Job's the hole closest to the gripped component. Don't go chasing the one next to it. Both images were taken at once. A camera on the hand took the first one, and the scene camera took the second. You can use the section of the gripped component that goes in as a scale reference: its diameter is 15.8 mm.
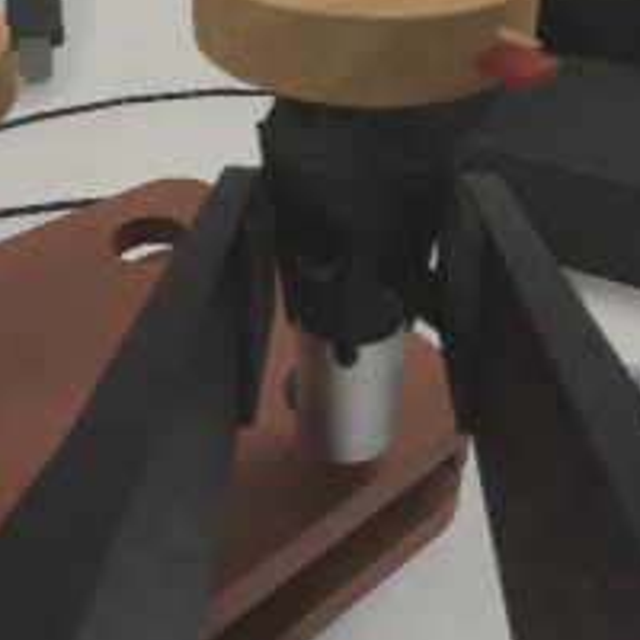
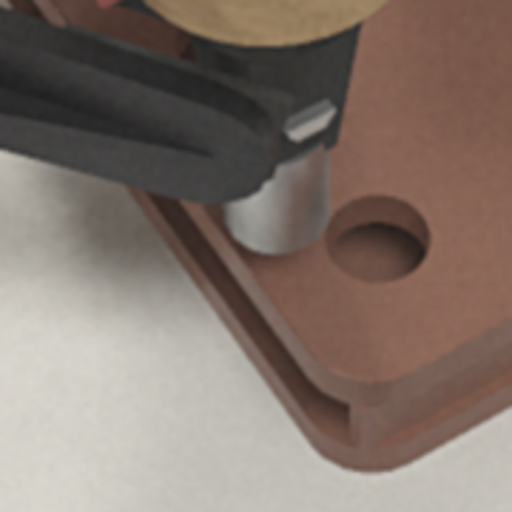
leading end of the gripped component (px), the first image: [346, 424]
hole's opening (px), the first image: [329, 388]
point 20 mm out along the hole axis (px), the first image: [332, 297]
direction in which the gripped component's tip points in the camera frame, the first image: [-0.03, 0.87, 0.49]
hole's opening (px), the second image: [377, 238]
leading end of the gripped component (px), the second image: [277, 212]
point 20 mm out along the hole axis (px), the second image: [378, 161]
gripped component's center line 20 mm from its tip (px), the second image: [274, 133]
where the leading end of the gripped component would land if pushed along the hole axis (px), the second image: [278, 239]
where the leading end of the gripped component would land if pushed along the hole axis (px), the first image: [344, 456]
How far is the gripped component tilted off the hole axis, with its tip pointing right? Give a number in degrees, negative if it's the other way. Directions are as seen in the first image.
0
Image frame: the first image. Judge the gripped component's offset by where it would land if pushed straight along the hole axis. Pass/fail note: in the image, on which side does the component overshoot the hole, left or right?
Right
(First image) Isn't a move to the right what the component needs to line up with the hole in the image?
No
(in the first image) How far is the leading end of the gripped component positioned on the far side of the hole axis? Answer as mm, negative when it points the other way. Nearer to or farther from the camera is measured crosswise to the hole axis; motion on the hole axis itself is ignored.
-15
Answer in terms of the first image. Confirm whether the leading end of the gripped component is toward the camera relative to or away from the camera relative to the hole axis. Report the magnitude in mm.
15 mm toward
